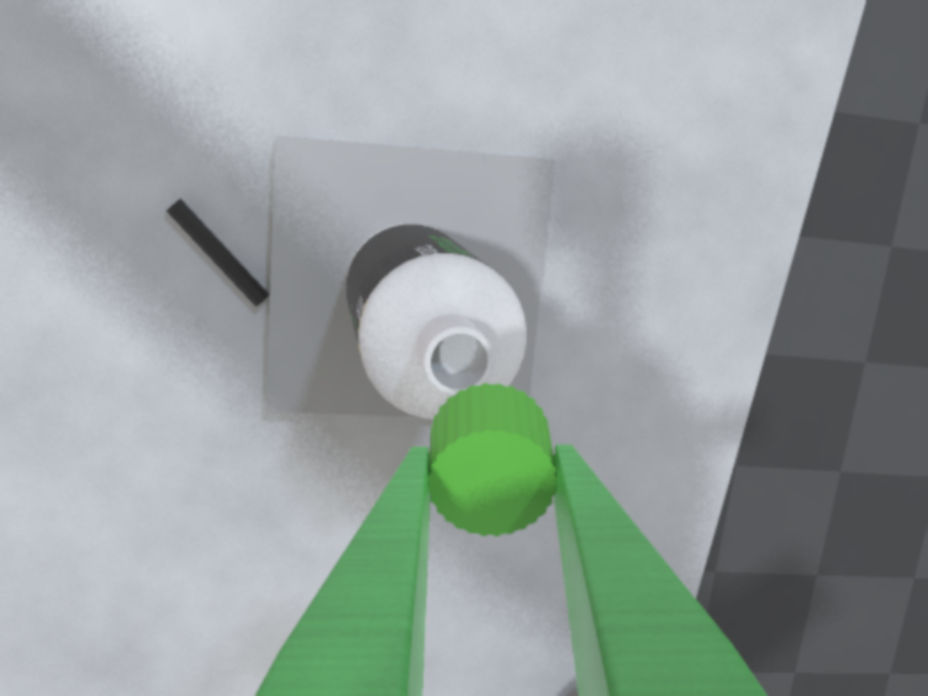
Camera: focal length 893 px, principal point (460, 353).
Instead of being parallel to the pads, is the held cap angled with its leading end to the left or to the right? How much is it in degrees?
0°
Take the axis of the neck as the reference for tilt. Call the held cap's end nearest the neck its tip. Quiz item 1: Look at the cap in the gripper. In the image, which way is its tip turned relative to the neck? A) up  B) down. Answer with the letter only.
A
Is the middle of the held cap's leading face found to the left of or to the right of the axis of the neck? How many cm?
Left, 0.36 cm
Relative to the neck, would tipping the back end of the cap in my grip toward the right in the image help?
Yes
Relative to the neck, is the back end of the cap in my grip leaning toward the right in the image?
No
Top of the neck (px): (459, 361)
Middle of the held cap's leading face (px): (489, 434)
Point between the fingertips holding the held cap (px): (491, 468)
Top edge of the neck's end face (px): (459, 327)
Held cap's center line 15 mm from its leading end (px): (492, 480)
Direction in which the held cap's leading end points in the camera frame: [0.00, -0.46, 0.89]
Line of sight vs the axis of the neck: 17°
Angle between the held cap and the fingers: 0°
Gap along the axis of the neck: 5.62 cm
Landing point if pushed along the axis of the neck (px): (445, 361)
